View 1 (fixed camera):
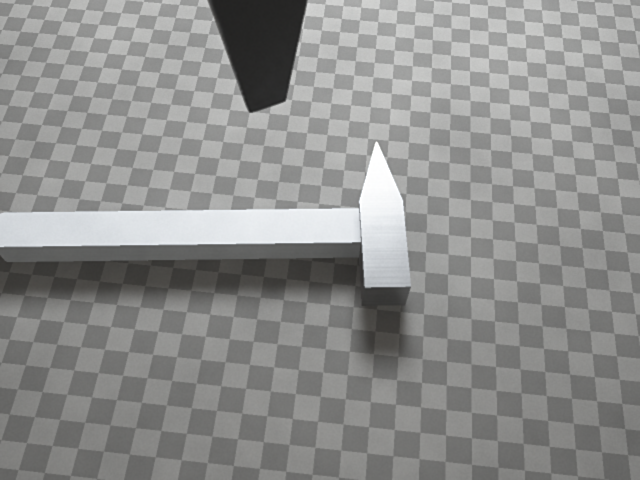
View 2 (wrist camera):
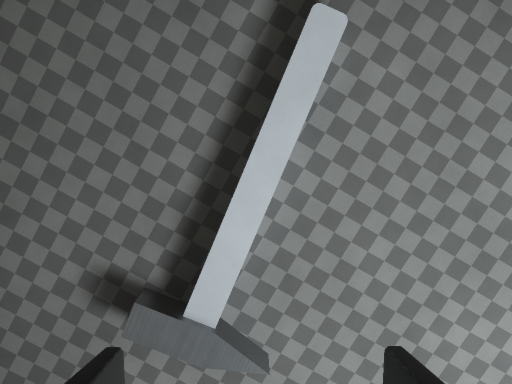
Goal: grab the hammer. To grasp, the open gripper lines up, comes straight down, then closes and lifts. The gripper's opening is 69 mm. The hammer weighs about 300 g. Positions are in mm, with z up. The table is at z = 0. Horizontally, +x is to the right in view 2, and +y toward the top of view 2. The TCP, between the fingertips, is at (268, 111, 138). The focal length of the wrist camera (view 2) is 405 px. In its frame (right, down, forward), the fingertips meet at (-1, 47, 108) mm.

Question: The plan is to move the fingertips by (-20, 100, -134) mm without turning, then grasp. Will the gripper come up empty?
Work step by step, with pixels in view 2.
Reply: Open fingertips: (156, 63) and (280, 63)
Their height above the table: 4 mm
Way in: a finger hits the hammer at (287, 69).
Answer: Yes.
